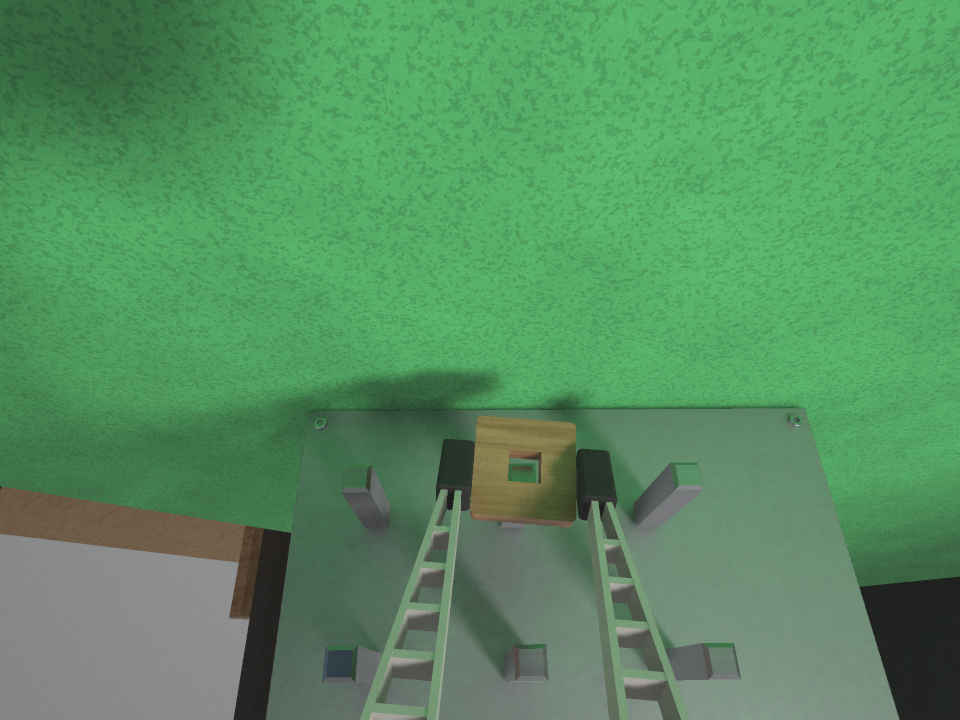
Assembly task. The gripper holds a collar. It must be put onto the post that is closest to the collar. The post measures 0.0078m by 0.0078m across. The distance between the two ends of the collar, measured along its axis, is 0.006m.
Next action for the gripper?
Roll the collar 5° counterclockwise, as seen from its tail end. Then guide it straight on.
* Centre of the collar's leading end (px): (522, 473)
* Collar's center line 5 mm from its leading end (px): (524, 467)
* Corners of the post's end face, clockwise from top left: (511, 466), (532, 465), (533, 486), (512, 486)
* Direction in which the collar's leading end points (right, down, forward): [-0.02, 0.48, 0.88]
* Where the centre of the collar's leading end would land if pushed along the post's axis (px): (522, 476)
